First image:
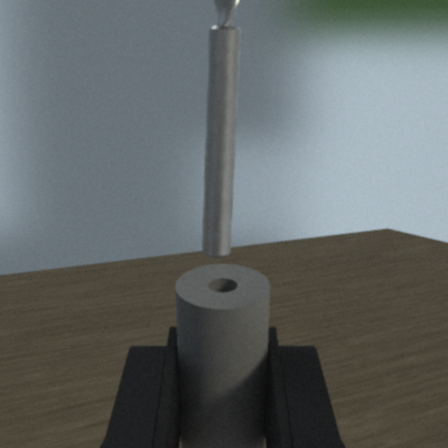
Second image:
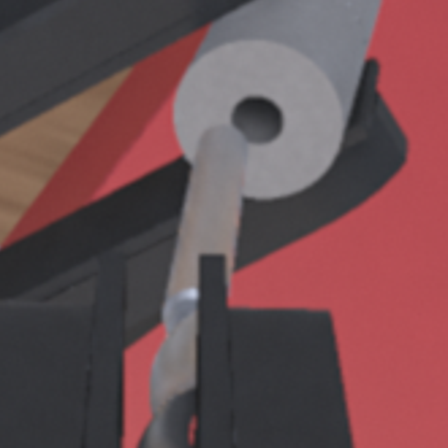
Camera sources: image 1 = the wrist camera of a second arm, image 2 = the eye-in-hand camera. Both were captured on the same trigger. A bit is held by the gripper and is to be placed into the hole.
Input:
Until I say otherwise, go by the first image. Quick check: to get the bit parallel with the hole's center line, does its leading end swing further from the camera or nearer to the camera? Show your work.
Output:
If it were straight, the bit would be seen about 64° from end-on
It's seen about 70° from end-on
Its rear end leans 70 - 64 = 6° further from the camera, so its leading end points nearer to the camera
Answer: further
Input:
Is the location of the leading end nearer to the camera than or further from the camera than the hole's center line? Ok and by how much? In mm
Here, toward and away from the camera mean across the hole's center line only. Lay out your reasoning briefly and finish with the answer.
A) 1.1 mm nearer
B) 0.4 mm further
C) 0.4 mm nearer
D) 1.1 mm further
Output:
The first image: leading end at (216, 253), hole at (222, 285)
The second image: leading end at (223, 146), hole at (257, 120)
Let g be the gap along the axis, d the offset away from the first image's camera, and s the offset to the right in the first image
s ≈ -0.7 mm
In the first image it looks 3.4 mm out along the axis: 0.88 g + 0.48 d = 3.4
In the second image it looks 2.2 mm out along the axis: 0.4 g - 0.72 d + 0.57 s = 2.2
Solving: g = 4.5 mm, d = -1.1 mm
Answer: A
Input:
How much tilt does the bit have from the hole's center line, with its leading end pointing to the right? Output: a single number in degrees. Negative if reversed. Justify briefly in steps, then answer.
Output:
Leading end at (216, 253)
20 mm back along its center line: (223, 57)
If it were straight, that would be at (215, 59)
The difference has a component of 8.6 px to the right
At about 10.6 px/mm, that's 8.6 / 10.6 = 0.8 mm
Its rear end leans asin(0.8 / 20) = 2° that way, so its leading end points to the left
Answer: -2
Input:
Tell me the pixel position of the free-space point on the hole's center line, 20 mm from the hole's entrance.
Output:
(222, 104)
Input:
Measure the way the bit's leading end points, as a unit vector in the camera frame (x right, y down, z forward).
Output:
[-0.04, 0.93, 0.36]
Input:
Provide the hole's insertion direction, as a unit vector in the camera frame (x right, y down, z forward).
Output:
[0.00, 0.89, 0.45]
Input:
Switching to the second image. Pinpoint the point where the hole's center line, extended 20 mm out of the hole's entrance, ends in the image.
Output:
(199, 261)
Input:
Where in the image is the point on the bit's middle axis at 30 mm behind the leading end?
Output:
(181, 392)
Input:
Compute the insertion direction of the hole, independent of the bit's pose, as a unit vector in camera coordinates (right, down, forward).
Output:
[0.22, -0.34, 0.91]
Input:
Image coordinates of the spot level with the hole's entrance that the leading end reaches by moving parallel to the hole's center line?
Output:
(235, 119)
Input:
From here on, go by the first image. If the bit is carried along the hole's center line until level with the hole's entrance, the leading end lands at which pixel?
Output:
(216, 290)
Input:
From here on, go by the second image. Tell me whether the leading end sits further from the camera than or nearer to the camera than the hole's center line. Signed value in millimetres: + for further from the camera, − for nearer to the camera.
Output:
+0.5
